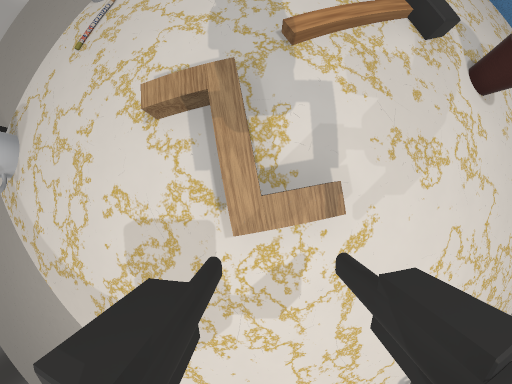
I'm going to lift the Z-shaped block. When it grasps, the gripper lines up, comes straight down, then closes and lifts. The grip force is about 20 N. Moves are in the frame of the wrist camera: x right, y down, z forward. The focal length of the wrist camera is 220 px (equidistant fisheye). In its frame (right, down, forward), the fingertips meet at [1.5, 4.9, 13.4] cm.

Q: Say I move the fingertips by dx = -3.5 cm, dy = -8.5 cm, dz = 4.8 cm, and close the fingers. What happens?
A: It's held firmly, and lifts cleanly.

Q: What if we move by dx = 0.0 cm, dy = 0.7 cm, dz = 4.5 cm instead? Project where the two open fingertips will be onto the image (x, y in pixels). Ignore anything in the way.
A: [230, 258] and [317, 255]

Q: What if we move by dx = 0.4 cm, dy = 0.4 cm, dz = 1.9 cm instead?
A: [231, 265] and [331, 261]
